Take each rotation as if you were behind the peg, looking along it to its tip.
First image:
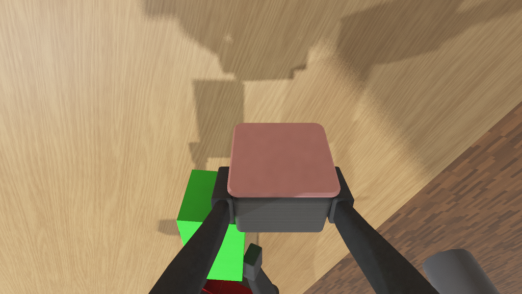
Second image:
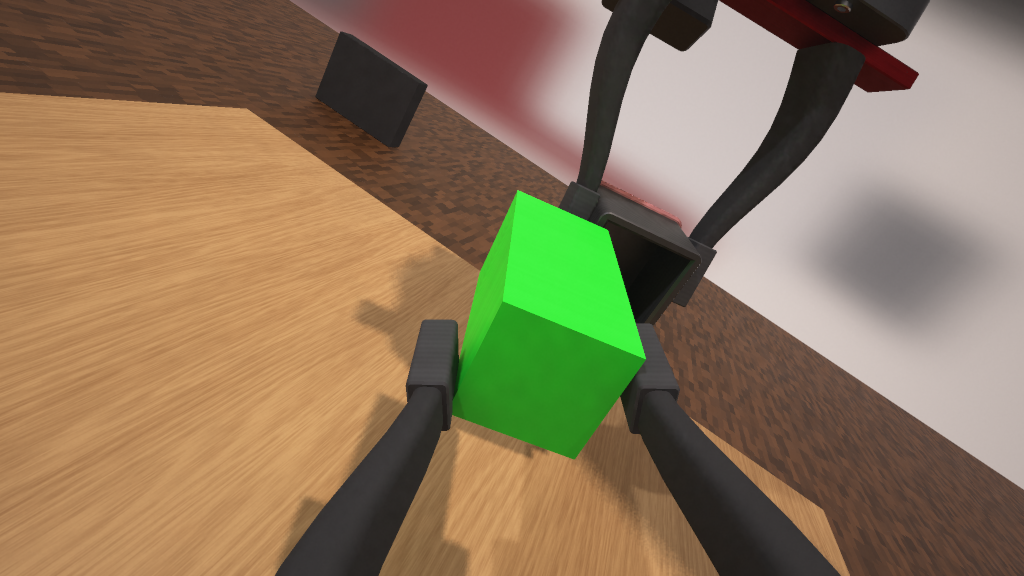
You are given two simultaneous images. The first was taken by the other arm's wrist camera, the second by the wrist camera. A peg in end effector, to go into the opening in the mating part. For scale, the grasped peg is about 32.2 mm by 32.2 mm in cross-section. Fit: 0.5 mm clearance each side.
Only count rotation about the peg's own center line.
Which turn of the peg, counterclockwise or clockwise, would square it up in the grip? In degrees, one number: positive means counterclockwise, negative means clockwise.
22.1
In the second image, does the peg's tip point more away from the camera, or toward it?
away
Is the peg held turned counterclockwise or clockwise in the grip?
clockwise
